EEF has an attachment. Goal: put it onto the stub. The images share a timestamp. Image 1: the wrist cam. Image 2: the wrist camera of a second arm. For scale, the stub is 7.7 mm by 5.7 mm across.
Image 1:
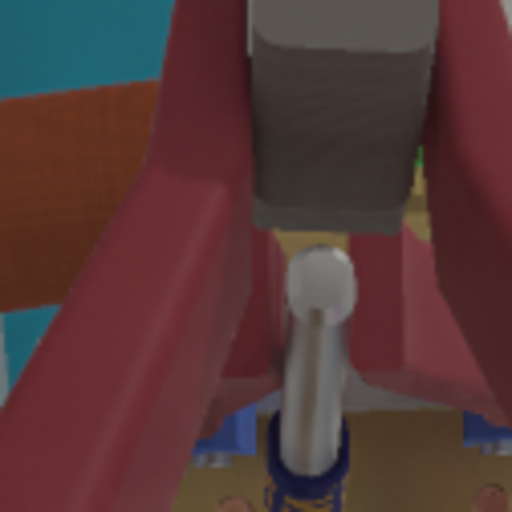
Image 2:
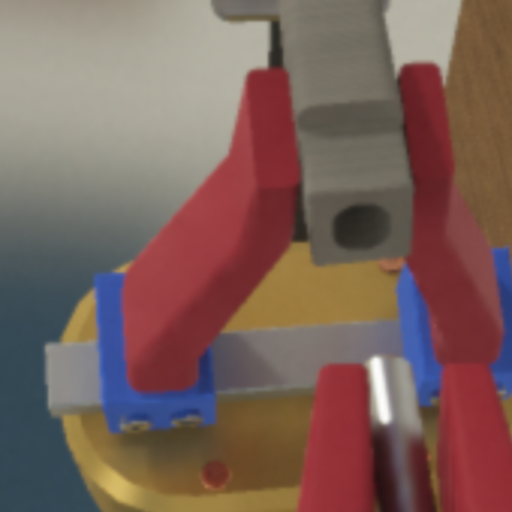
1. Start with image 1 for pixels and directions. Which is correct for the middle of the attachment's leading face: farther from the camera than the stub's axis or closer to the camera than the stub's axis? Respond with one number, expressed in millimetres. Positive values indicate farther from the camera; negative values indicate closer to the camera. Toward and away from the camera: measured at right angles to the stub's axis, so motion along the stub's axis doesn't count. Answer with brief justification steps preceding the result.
Image 1: leading end at [330, 158], stub at [321, 279]
Image 2: leading end at [361, 227], stub at [382, 368]
Let g be the gap along the axis, d the offset away from image 1's camera, and s the offset to the right in image 1
s ≈ -0.1 mm
In image 1 it looks 9.3 mm out along the axis: 0.46 g + 0.89 d = 9.3
In image 2 it looks 15.4 mm out along the axis: 0.86 g + 0.51 d + 0.03 s = 15.4
Solving: g = 16.9 mm, d = 1.7 mm
Final answer: 1.7
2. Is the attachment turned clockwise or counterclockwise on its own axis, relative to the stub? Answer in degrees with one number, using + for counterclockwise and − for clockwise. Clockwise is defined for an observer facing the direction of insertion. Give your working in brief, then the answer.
Across its leading end, its midline runs from [256, 155] to [402, 161]
Matched to the stub, that would run from [256, 159] to [402, 156]
So it's rolled about 4° clockwise
Final answer: -4
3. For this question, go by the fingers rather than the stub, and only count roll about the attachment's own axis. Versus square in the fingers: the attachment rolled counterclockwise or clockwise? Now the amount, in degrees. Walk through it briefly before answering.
Across its leading end, its midline runs from [256, 155] to [402, 161]
Square in the fingers, that would run from [256, 159] to [402, 156]
So it's rolled about 4° clockwise
Final answer: 4 degrees clockwise
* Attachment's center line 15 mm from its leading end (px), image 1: [338, 49]
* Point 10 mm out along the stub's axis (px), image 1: [326, 221]
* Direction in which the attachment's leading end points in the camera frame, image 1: [-0.09, 0.60, 0.79]
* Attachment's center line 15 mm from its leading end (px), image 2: [344, 123]
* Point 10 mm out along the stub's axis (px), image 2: [369, 289]
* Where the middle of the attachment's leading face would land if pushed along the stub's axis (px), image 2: [383, 359]
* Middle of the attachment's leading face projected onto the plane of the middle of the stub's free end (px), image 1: [321, 261]
